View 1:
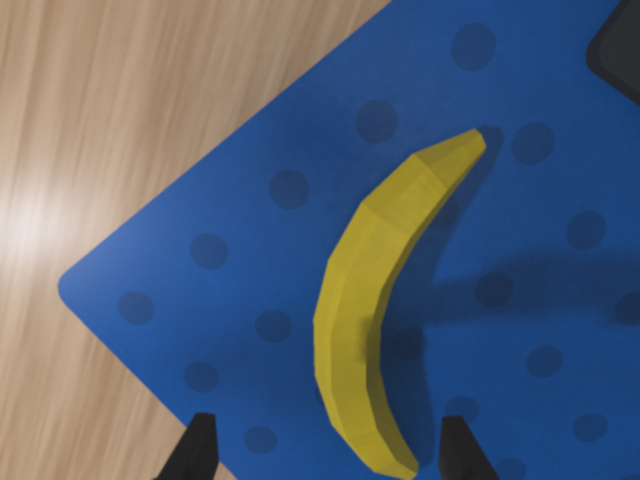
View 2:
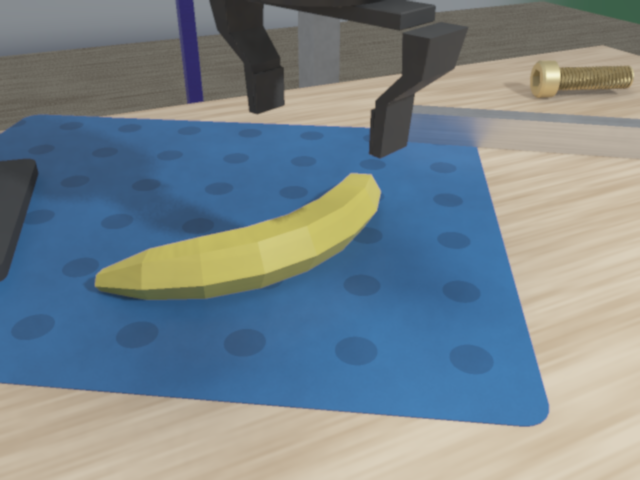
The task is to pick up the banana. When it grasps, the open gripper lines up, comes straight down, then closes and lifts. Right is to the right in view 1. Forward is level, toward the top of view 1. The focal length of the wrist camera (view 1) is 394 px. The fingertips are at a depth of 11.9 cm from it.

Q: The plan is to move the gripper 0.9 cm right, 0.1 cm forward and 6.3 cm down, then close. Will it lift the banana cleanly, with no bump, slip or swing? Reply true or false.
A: true

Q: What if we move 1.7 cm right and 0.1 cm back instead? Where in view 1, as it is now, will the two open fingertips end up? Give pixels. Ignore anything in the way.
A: (273, 442) and (496, 445)

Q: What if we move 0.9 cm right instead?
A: (245, 438) and (468, 441)

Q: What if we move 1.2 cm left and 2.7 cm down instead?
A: (205, 383) and (386, 385)

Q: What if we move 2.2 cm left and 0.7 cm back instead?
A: (147, 457) and (364, 460)

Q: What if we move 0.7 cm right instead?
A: (240, 438) and (462, 441)

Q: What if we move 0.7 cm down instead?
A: (223, 422) and (433, 425)

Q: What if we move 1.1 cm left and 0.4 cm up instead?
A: (176, 447) and (404, 450)
